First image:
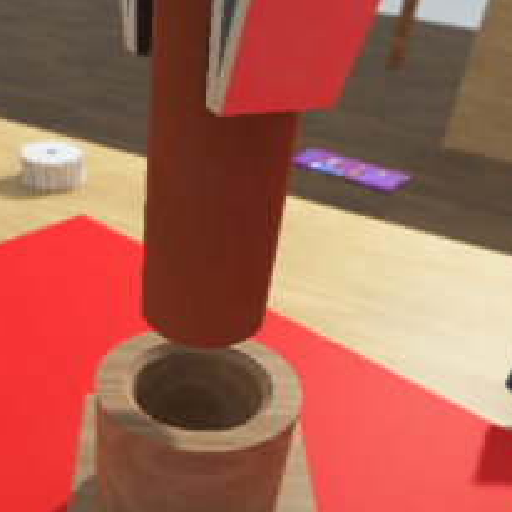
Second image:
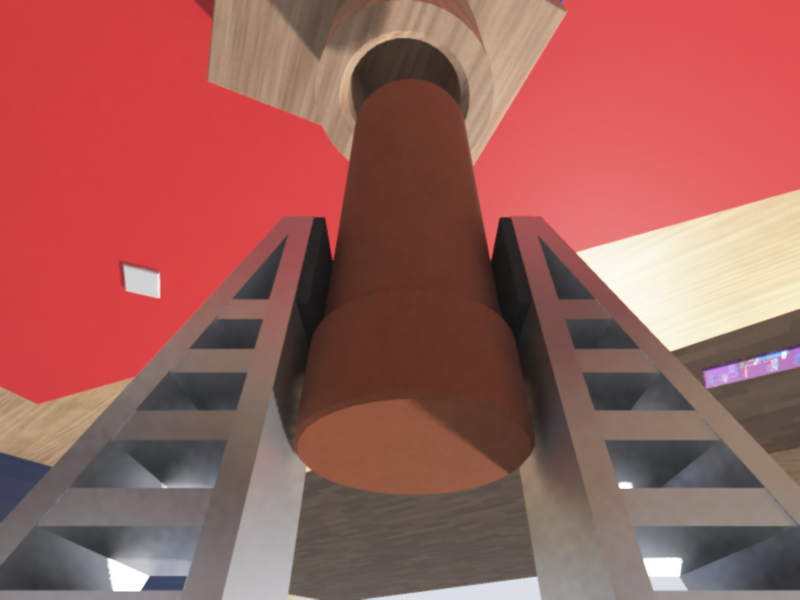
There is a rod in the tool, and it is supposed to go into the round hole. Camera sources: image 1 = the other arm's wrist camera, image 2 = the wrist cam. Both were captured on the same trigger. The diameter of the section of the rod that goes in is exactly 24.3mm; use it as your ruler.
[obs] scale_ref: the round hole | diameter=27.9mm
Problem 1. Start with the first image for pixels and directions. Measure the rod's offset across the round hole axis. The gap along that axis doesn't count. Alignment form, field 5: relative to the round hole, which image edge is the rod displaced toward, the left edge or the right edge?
Left edge
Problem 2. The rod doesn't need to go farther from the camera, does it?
No, it doesn't.
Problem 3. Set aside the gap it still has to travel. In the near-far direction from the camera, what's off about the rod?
It's too far from the camera.
